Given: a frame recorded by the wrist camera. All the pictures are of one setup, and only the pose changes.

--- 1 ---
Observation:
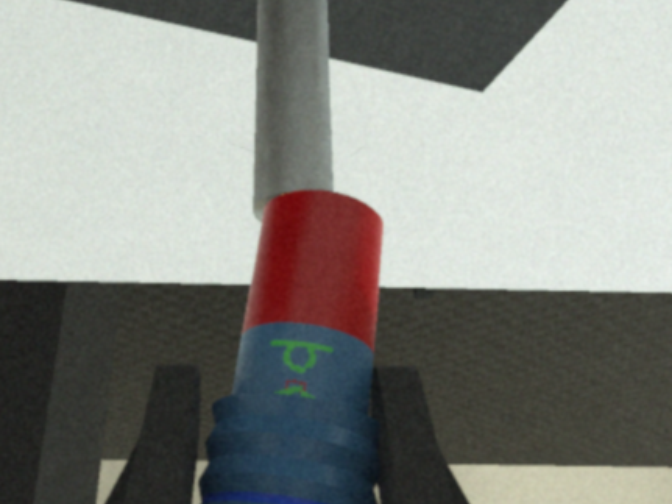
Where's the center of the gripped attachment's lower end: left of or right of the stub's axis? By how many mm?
Right, 3.8 mm
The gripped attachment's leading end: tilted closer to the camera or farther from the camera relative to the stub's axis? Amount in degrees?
Farther, 0.6°

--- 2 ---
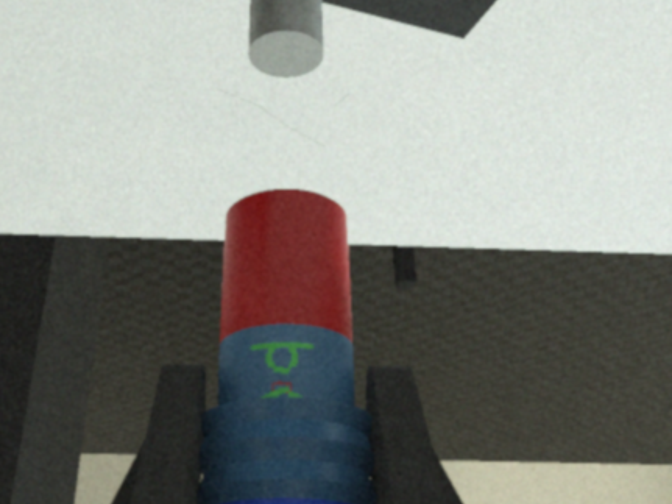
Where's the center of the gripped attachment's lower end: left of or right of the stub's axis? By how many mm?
0.0 mm
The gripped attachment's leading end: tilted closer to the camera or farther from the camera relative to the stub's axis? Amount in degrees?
0.0°

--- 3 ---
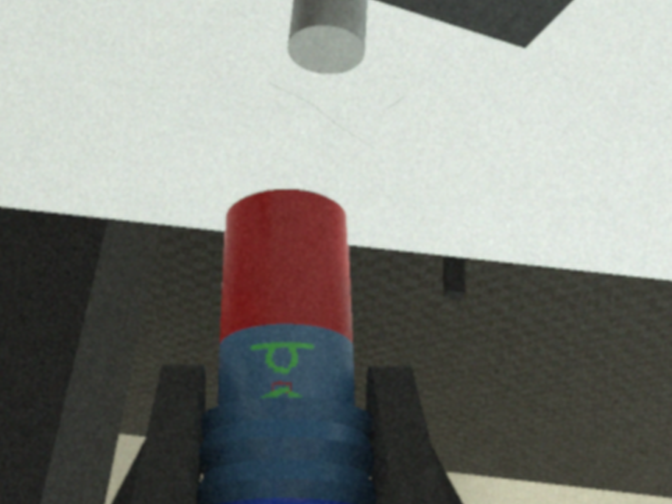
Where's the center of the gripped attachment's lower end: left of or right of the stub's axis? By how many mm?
Left, 3.1 mm
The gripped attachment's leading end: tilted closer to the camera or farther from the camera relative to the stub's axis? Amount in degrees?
Farther, 0.4°

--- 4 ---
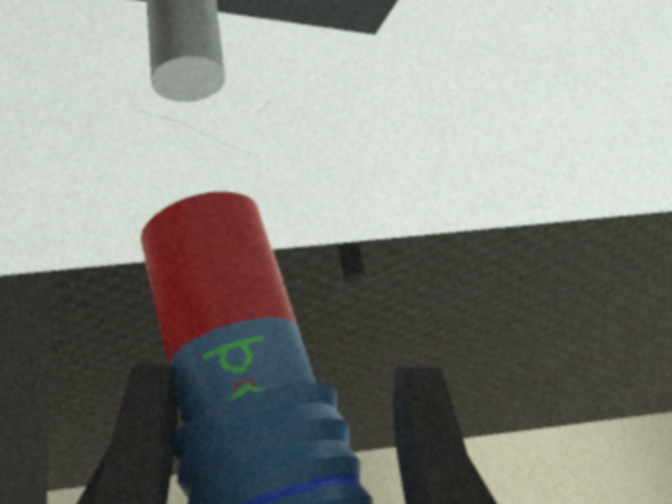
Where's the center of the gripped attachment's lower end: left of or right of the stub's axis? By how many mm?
Left, 0.2 mm
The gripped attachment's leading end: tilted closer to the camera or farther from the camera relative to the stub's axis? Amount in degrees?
Farther, 0.7°

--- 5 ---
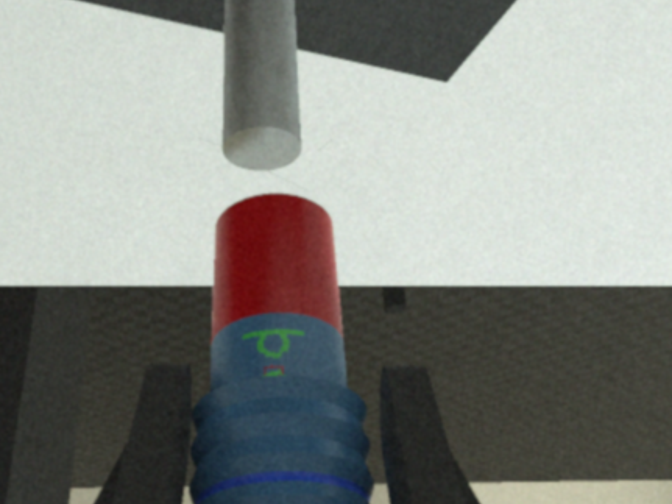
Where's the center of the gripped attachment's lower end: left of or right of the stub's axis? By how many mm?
Right, 1.4 mm
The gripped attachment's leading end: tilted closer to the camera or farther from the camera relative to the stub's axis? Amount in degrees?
Farther, 7.6°

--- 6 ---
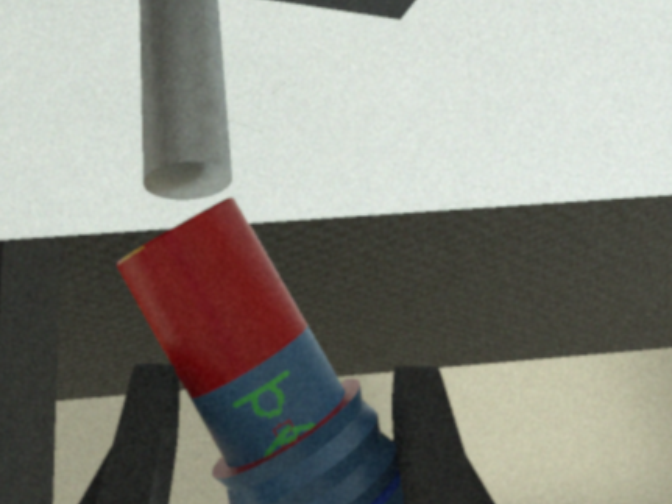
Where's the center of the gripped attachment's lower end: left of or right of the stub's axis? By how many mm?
Left, 1.7 mm
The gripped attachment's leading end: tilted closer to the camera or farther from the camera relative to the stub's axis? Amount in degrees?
Closer, 20.2°

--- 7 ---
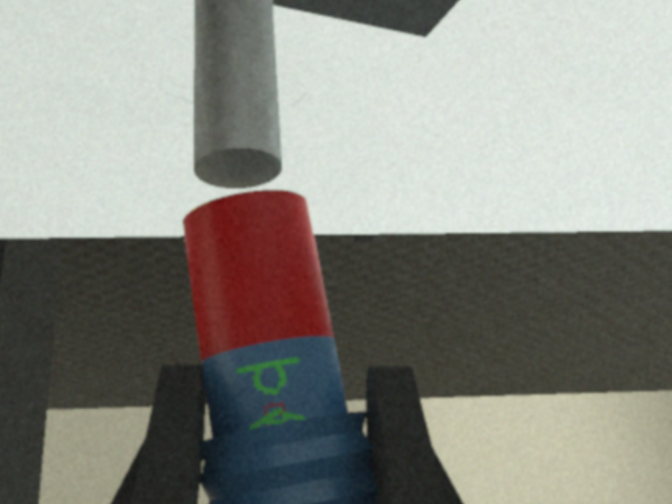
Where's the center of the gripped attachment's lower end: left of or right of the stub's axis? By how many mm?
Right, 0.7 mm
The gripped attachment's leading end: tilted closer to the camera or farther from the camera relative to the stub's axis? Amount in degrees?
Closer, 8.1°

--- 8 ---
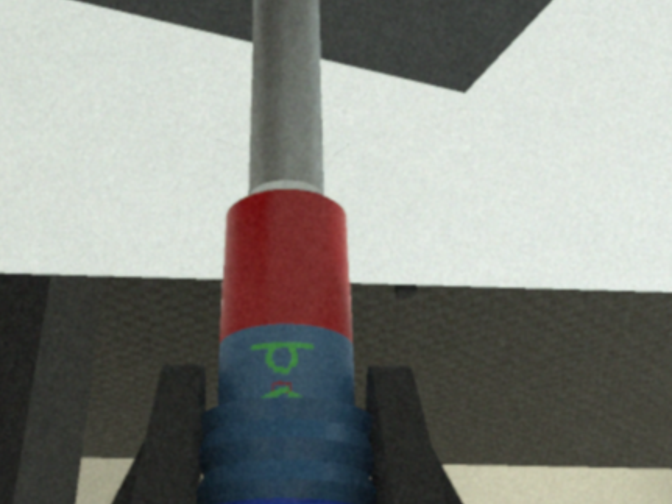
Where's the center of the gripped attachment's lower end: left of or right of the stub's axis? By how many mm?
0.0 mm
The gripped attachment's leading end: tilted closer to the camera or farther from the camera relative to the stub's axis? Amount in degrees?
0.0°
